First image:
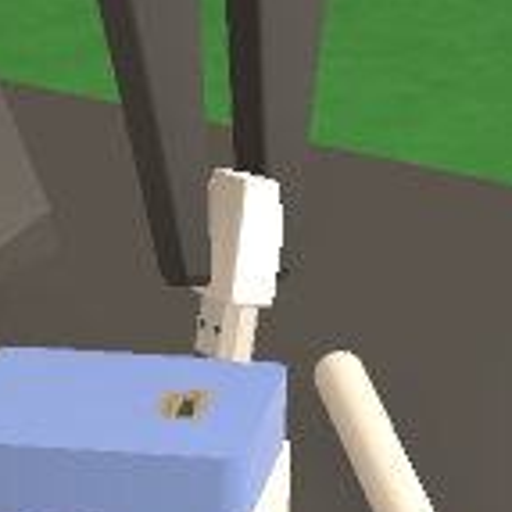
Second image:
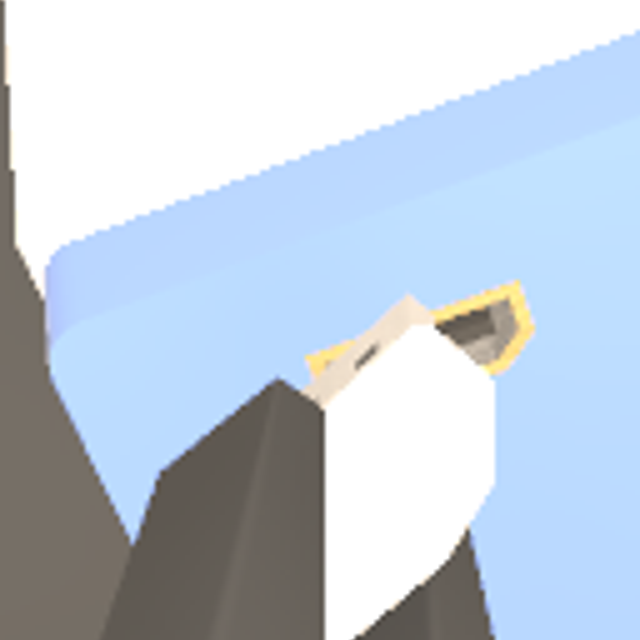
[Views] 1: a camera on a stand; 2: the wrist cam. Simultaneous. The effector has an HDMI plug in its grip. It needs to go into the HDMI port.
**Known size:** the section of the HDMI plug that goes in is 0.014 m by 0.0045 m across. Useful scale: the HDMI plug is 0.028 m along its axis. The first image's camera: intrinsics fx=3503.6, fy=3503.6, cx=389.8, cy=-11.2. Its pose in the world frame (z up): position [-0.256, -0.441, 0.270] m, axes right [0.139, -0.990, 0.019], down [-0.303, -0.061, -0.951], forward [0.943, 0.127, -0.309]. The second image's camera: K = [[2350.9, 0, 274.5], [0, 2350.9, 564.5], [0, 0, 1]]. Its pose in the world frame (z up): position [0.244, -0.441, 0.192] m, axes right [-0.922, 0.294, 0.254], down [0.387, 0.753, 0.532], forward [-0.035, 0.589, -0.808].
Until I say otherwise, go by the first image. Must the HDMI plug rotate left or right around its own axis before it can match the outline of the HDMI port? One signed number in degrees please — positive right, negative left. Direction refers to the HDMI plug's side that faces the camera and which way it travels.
-29
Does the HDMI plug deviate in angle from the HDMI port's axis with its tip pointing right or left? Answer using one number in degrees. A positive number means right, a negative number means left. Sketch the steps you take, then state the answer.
Tip at [219, 356]
20 mm back along its center line: [238, 226]
If it were straight, that would be at [222, 228]
The difference has a component of 15.3 px right
At about 6.58 px/mm, that's 15.3 / 6.58 = 2.3 mm
Its rear end leans asin(2.3 / 20) = 7° that way, so its tip points left
So: -7
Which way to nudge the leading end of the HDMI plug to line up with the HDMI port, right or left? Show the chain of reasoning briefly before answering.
Tip at [219, 356], HDMI port at [183, 403]
Gap along the axis ≈ 6.5 mm
Pushed straight in, it lands at [218, 397]
Its miss has a component of 34.5 px right
Scale that way ≈ 6.58 px/mm
Offset = 34.5 / 6.58 = 5.2 mm
So: Left
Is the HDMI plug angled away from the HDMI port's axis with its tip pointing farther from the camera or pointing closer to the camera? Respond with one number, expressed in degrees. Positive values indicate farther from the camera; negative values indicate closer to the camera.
-9
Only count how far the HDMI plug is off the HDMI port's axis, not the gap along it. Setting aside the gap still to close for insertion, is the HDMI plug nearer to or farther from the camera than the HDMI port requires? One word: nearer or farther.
farther
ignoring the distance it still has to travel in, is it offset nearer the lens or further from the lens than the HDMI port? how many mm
further from the lens, 3.7 mm
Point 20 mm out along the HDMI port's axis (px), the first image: [186, 275]
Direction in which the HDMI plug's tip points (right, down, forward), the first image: [-0.14, 0.99, 0.00]
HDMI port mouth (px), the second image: [425, 356]
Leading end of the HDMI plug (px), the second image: [362, 373]
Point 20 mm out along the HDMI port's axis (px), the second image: [474, 509]
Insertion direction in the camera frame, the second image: [-0.12, -0.59, 0.80]
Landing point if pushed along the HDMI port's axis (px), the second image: [349, 327]
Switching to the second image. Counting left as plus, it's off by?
4.7 mm
